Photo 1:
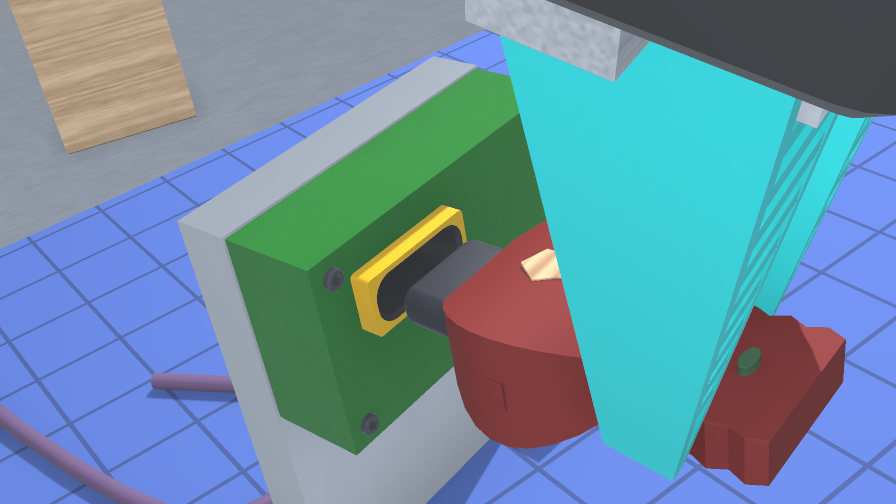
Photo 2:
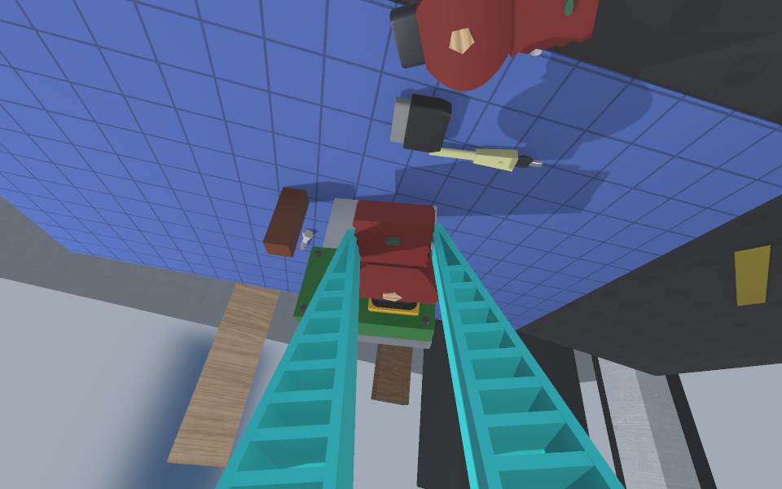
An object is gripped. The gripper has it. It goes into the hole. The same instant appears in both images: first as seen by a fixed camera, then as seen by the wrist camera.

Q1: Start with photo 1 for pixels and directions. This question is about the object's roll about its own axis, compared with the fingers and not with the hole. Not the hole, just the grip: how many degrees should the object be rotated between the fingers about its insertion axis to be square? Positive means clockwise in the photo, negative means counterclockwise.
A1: -9°
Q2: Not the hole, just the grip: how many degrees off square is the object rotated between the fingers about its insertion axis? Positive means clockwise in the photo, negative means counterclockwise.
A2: 9°
